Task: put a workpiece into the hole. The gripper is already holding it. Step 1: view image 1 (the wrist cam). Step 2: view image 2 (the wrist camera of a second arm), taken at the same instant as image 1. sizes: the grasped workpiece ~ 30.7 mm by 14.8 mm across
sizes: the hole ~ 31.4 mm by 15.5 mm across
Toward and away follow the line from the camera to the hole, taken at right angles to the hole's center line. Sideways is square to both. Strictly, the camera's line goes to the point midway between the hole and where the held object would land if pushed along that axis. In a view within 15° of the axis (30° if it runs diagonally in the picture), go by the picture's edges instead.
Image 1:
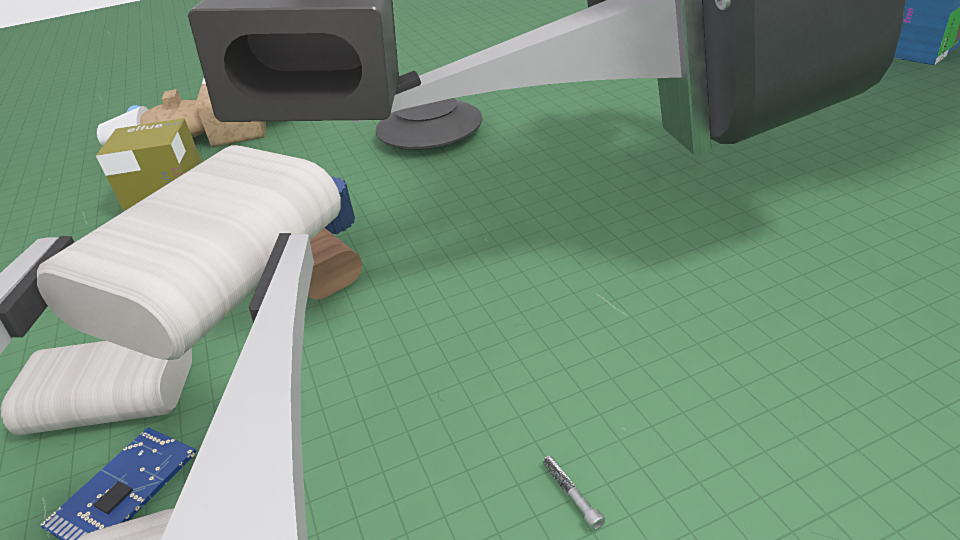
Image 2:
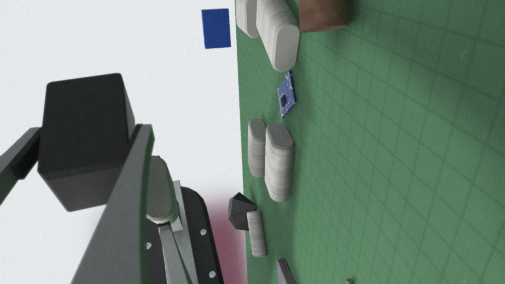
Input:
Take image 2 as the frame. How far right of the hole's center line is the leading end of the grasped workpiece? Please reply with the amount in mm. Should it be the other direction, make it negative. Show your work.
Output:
Tip at (154, 187), hole at (103, 158)
Gap along the axis ≈ 25.9 mm
Pushed straight in, it lands at (143, 152)
Its miss has a component of 39.5 px right
Scale that way ≈ 2.68 px/mm
Offset = 39.5 / 2.68 = 14.7 mm
Answer: 14.7

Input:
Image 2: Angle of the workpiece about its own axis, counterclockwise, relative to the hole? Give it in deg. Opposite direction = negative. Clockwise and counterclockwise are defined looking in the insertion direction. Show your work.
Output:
Across its tip, its midline runs from (140, 189) to (168, 184)
Matched to the hole, that would run from (140, 189) to (168, 184)
So it's rolled about 0°
Answer: 0

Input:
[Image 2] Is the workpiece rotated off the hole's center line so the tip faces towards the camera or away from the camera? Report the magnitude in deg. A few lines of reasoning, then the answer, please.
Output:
Tip at (154, 187)
30 mm back along its center line: (160, 195)
If it were straight, that would be at (163, 217)
The difference has a component of 19.2 px away from the camera
At about 1.63 px/mm, that's 19.2 / 1.63 = 11.8 mm
Its tail end leans asin(11.8 / 30) = 23° that way, so its tip points towards the camera
Answer: towards, 23 degrees

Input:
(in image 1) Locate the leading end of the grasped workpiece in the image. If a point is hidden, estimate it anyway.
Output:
(281, 181)

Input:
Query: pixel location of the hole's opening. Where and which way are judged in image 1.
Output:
(293, 67)

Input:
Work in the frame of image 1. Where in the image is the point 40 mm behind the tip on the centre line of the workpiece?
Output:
(136, 290)

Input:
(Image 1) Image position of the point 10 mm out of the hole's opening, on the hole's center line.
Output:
(283, 84)

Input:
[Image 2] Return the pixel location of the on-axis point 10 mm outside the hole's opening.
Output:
(110, 173)

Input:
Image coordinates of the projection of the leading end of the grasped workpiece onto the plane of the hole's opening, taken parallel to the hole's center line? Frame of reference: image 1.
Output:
(306, 129)
